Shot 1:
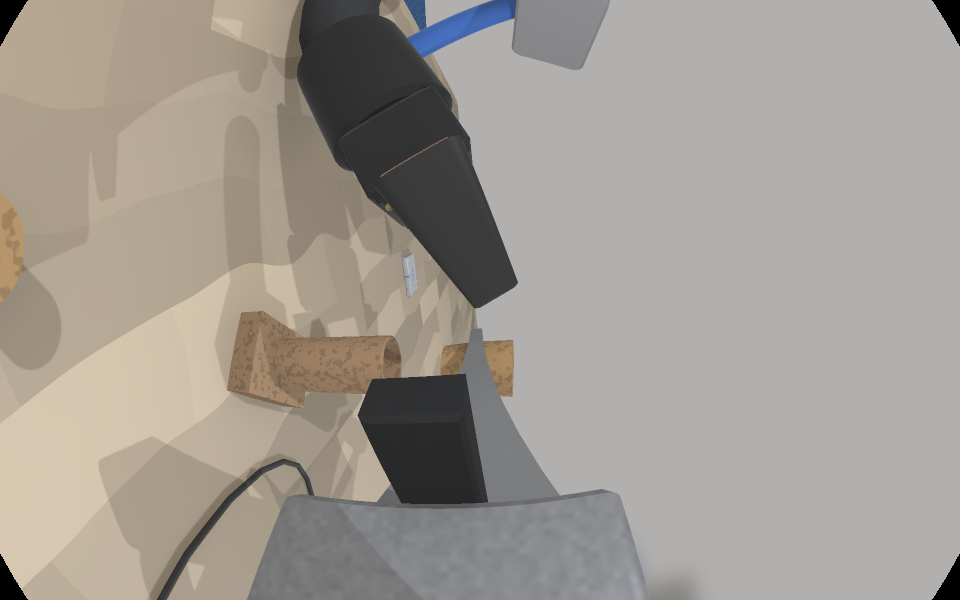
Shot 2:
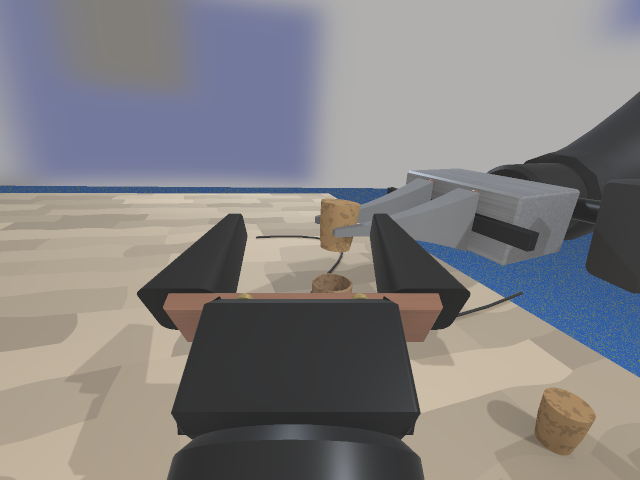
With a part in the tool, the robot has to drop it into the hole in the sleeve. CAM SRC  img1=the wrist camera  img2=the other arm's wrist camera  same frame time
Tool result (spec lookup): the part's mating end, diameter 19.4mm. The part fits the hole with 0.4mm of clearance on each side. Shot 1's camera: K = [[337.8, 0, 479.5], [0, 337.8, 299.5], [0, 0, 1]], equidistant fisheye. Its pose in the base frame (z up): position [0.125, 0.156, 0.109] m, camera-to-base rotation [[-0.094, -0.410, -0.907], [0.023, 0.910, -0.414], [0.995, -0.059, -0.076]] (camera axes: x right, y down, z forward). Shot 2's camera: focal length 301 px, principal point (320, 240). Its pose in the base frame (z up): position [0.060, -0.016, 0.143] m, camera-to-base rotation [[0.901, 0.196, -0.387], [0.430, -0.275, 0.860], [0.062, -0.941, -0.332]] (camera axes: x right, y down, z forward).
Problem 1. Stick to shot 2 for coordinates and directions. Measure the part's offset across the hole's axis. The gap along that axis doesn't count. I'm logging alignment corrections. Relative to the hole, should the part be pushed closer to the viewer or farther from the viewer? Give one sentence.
It should be pushed closer to the viewer.

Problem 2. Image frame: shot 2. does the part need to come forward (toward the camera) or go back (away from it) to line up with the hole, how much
forward, 1.2 mm

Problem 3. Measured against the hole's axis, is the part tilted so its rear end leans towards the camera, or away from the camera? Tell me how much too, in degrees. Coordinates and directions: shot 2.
Away, 3.4°

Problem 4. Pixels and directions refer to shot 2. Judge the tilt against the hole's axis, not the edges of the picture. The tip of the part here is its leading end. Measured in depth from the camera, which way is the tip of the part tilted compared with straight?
Toward the camera

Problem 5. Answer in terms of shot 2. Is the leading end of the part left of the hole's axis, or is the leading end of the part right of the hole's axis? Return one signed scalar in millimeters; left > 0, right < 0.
+0.2

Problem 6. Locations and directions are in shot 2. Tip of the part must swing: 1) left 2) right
2

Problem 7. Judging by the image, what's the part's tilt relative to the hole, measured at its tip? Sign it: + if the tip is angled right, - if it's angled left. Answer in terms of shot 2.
-2.6°
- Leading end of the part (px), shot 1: (445, 366)
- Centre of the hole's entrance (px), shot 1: (392, 364)
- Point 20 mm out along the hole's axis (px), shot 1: (444, 363)
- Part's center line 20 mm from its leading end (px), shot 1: (499, 368)
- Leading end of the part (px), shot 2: (335, 247)
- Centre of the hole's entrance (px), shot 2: (332, 282)
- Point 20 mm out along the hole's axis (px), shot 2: (335, 248)
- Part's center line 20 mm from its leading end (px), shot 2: (339, 211)
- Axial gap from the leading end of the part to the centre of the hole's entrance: 20.3 mm
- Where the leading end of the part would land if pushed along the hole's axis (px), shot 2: (332, 281)
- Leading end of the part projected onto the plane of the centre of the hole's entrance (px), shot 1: (393, 368)

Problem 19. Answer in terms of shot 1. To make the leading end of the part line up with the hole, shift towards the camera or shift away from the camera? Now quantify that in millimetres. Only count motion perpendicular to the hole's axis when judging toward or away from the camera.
Towards, 0.4 mm

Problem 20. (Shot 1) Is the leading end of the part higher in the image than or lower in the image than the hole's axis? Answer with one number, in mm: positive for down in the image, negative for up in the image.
+1.2
